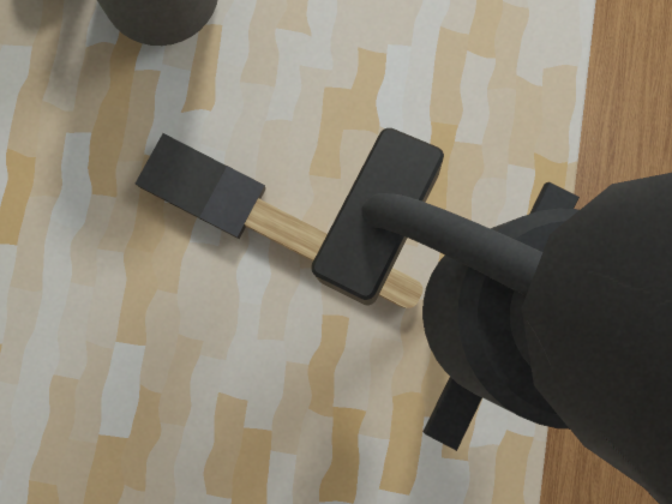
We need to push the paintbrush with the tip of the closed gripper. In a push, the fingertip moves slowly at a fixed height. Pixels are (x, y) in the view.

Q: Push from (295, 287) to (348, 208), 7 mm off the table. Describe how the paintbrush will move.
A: It slides, and turns counterclockwise by about 25° (seen from above).
